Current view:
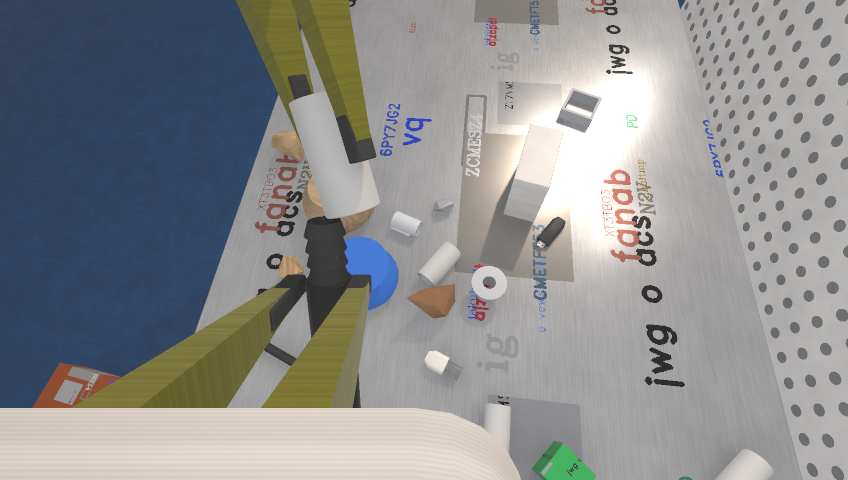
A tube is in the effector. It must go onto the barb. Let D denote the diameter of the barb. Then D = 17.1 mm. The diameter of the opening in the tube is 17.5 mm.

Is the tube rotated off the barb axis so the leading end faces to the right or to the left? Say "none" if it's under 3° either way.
right
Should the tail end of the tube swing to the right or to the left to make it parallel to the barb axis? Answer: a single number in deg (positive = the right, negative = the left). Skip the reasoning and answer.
13
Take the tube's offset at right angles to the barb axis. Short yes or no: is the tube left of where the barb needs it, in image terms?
No
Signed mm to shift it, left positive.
12.0 mm
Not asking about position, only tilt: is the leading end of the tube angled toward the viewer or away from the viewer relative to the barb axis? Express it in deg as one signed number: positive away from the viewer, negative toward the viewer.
-6
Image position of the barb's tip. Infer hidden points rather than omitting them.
(324, 220)
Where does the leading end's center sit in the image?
(353, 210)
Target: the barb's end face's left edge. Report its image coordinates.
(307, 221)
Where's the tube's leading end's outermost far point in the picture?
(352, 206)
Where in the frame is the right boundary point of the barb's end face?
(340, 219)
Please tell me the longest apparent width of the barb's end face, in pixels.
34 px
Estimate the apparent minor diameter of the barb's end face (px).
9 px
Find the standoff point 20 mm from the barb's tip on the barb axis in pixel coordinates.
(319, 170)
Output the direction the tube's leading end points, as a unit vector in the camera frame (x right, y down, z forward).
[0.25, 0.93, 0.26]
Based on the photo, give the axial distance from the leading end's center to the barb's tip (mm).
4.0 mm
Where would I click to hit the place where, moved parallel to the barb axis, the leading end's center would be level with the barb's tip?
(354, 219)
